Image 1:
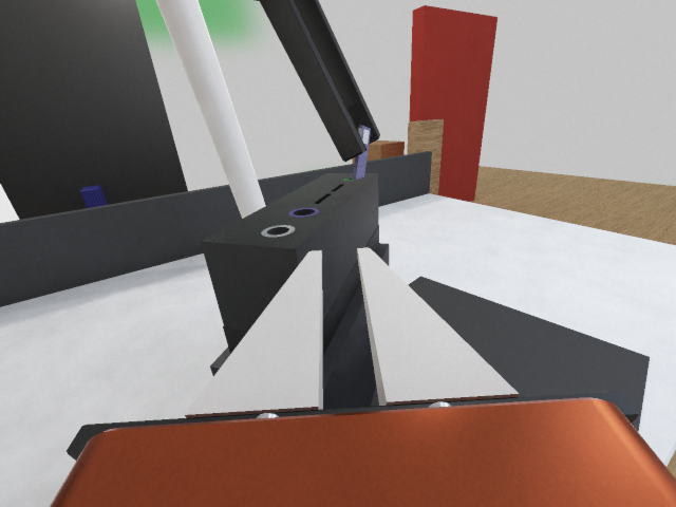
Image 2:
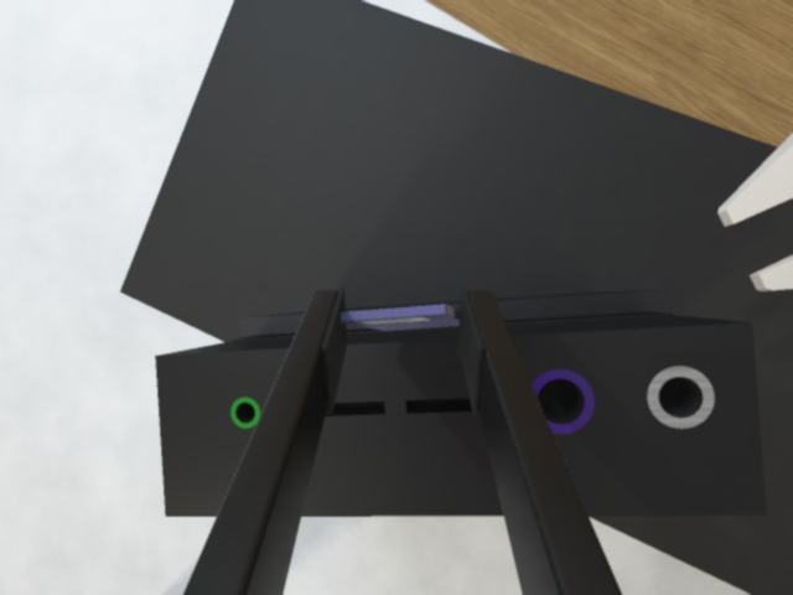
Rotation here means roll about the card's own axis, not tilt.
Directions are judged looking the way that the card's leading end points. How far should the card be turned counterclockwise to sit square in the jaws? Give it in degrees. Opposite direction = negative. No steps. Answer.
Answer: -3
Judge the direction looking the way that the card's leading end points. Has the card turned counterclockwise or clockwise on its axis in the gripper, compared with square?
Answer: counterclockwise
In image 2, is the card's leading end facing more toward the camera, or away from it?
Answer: away
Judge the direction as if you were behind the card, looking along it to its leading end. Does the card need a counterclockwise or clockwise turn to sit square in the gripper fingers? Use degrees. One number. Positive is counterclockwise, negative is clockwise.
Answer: -3
